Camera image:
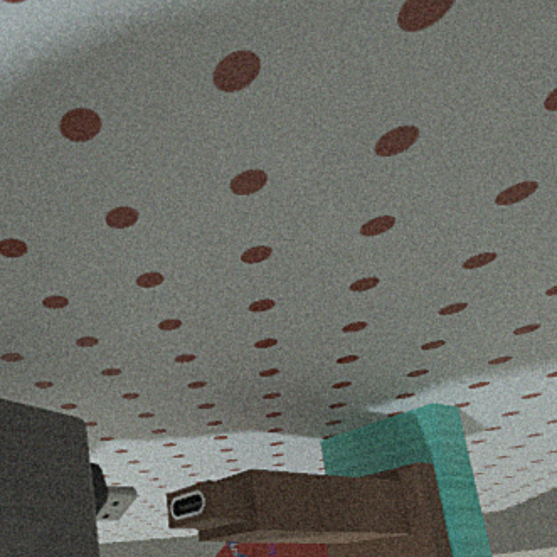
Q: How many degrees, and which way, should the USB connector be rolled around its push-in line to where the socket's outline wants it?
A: 23.8° clockwise.
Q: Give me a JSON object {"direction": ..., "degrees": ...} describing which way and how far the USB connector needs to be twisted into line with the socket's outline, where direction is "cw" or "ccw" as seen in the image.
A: {"direction": "cw", "degrees": 23.8}
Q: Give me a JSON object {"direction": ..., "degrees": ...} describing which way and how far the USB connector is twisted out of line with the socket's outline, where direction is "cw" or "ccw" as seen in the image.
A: {"direction": "ccw", "degrees": 23.8}
